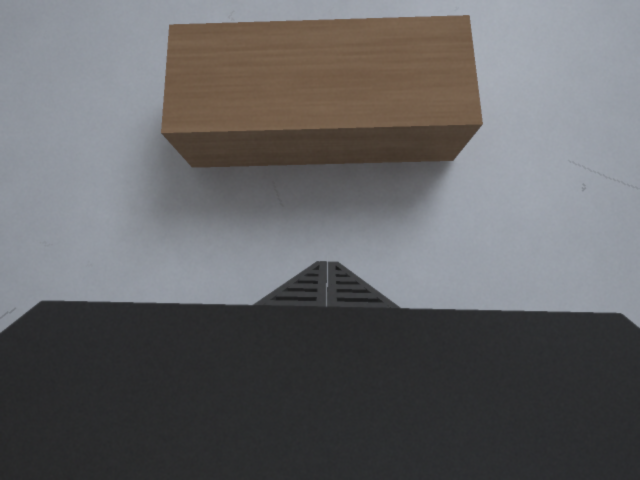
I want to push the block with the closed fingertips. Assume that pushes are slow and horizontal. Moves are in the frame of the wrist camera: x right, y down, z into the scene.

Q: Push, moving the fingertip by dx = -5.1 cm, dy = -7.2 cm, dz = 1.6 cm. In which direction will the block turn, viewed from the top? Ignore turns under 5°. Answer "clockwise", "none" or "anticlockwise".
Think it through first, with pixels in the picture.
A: The push goes from [327, 281] to [196, 92].
In the picture, it goes mostly up.
The center of mass is at [320, 97].
The push's line passes left of the center of mass.
Pushing up, left of the center of mass, turns it clockwise.
Answer: clockwise
